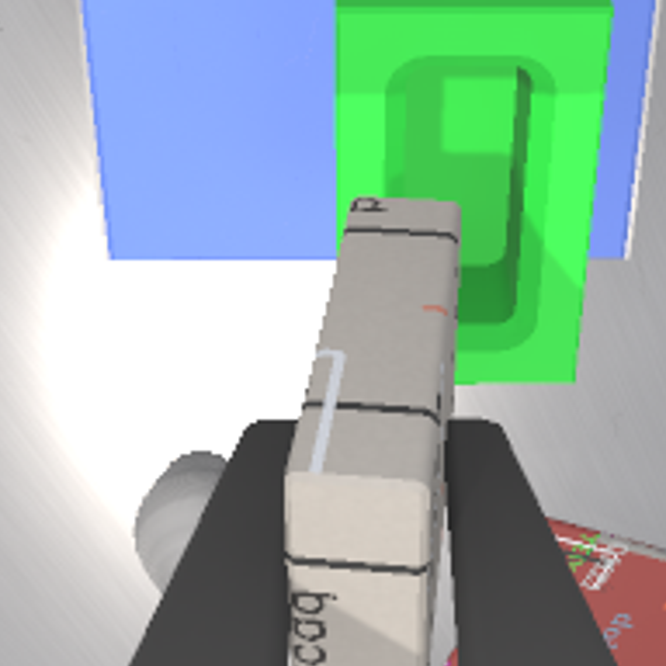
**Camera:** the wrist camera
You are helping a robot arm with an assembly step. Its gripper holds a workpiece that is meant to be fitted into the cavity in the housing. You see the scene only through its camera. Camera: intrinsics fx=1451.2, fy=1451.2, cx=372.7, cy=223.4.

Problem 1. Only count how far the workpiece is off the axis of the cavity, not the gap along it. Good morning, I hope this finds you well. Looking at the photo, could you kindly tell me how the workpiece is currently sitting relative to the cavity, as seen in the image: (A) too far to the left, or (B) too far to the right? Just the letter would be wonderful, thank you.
A
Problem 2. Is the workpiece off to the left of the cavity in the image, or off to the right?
It's off to the left.
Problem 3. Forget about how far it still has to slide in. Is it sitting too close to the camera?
No
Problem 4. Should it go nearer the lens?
Yes
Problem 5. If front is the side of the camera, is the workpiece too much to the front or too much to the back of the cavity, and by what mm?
Too much to the back, 6 mm.
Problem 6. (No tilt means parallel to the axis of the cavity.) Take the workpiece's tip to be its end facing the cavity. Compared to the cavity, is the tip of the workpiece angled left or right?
Right.
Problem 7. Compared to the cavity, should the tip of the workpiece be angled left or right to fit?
Left.
